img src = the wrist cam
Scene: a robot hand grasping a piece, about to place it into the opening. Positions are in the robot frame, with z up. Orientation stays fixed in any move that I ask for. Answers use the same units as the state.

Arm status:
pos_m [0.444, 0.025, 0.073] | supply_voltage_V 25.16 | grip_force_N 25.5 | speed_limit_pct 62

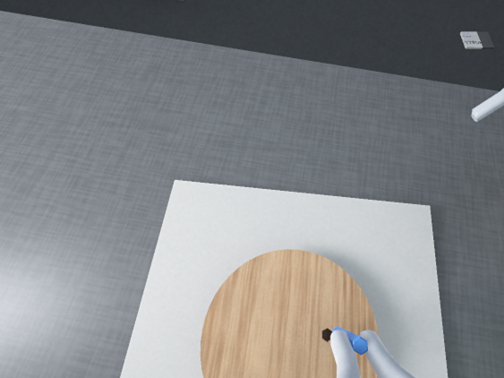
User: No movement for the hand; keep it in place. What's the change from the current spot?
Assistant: [0.000, 0.000, 0.000]
